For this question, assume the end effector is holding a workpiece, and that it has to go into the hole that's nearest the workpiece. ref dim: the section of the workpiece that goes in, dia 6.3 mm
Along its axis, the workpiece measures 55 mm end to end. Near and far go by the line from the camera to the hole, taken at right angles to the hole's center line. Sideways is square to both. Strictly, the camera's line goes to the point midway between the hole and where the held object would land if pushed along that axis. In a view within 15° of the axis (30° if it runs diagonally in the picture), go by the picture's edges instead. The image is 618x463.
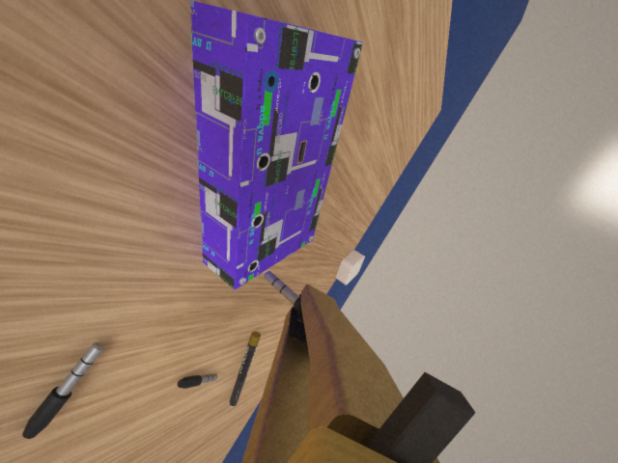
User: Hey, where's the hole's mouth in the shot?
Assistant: [253, 266]
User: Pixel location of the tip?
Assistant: [266, 273]
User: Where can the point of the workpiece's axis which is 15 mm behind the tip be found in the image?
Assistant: [281, 287]
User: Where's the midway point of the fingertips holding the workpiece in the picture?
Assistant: [310, 308]
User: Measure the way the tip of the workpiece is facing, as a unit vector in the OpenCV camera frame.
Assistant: [-0.73, -0.54, 0.42]
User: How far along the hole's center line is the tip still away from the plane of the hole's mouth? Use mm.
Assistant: 6 mm
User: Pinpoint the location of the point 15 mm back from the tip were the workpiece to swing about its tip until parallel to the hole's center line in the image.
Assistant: [282, 286]
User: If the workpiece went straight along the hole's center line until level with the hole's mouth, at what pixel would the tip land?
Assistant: [259, 268]
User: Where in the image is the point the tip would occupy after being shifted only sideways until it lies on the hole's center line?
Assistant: [260, 271]
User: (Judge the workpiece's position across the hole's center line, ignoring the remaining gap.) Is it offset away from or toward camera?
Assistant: Away
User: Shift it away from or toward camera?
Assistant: Toward
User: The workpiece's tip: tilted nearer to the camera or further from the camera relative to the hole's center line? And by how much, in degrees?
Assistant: 0°
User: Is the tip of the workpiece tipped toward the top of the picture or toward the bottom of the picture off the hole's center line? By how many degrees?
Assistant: 4° up
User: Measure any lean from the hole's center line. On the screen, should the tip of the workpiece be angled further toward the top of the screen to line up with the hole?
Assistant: No
